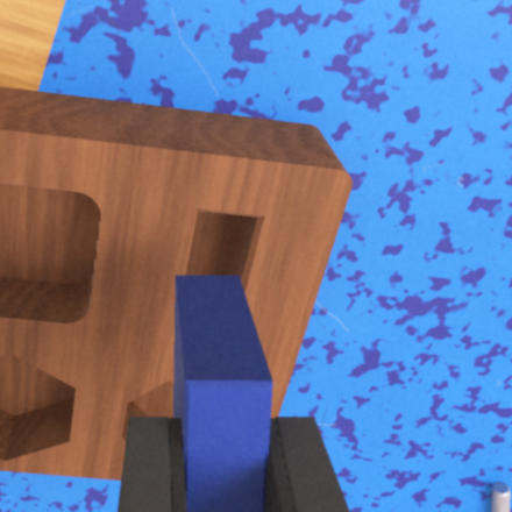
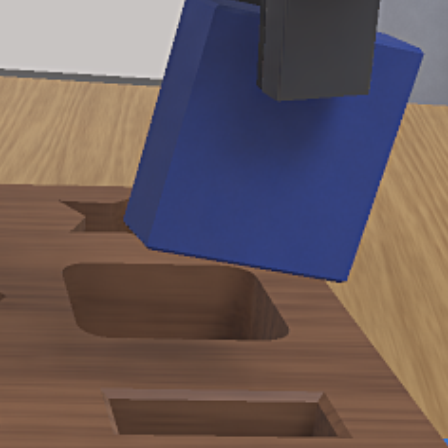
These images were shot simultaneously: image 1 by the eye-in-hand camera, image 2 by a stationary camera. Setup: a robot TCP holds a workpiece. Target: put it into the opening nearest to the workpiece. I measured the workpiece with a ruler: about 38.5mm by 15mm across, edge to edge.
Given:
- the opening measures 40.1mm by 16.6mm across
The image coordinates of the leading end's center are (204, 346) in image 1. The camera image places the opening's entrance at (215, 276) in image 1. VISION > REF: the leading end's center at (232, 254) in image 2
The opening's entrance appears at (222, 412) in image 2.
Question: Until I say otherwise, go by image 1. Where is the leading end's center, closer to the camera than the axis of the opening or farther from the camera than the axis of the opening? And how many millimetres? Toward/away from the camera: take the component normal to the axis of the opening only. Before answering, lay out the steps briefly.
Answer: Image 1: leading end at (204, 346), opening at (215, 276)
Image 2: leading end at (232, 254), opening at (222, 412)
Let g be the gap along the axis, d the offset away from image 1's camera, and s the offset to the right in image 1
s ≈ -5.6 mm
In image 1 it looks 16.1 mm out along the axis: 0.61 g + 0.79 d + 0.02 s = 16.1
In image 2 it looks 28.6 mm out along the axis: 0.91 g - 0.22 d - 0.36 s = 28.6
Solving: g = 28.8 mm, d = -1.7 mm
So: 1.7 mm closer

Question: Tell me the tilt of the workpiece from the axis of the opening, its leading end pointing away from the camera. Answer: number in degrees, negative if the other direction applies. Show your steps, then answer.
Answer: Leading end at (204, 346)
30 mm back along its center line: (217, 429)
If it were straight, that would be at (219, 452)
The difference has a component of 20.8 px closer to the camera
At about 3.5 px/mm, that's 20.8 / 3.5 = 5.9 mm
Its tail end leans asin(5.9 / 30) = 11° that way, so its leading end points farther from the camera
So: +11

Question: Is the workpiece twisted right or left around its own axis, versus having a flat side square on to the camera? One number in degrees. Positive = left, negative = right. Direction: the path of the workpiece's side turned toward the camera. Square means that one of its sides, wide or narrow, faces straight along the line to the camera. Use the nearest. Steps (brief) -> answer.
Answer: Across its leading end, its midline runs from (177, 346) to (232, 346)
Square to the camera, that would run from (177, 350) to (232, 342)
So it's rolled about 9° right
So: -9

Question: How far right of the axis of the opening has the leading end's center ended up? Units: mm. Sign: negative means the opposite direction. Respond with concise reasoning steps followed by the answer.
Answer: Leading end at (204, 346), opening at (215, 276)
Gap along the axis ≈ 29.0 mm
Pushed straight in, it lands at (194, 274)
Its miss has a component of 19.5 px left
Scale that way ≈ 3.51 px/mm
Offset = 19.5 / 3.51 = 5.6 mm
So: -5.6

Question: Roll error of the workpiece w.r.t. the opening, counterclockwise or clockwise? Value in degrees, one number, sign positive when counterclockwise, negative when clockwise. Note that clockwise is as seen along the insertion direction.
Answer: +8

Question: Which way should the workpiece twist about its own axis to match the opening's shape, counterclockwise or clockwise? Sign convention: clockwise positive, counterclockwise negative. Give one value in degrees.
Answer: +8
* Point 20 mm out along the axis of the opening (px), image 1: (223, 323)
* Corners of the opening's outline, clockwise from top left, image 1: (198, 213), (258, 220), (229, 333), (175, 327)
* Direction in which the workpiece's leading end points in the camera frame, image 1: [0.01, -0.26, 0.97]
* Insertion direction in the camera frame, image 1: [-0.01, -0.45, 0.90]
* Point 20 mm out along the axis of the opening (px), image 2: (234, 312)
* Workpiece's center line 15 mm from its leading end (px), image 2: (257, 175)
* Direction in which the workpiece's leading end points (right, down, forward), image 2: [-0.22, 0.91, 0.34]
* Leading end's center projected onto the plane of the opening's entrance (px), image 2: (216, 398)
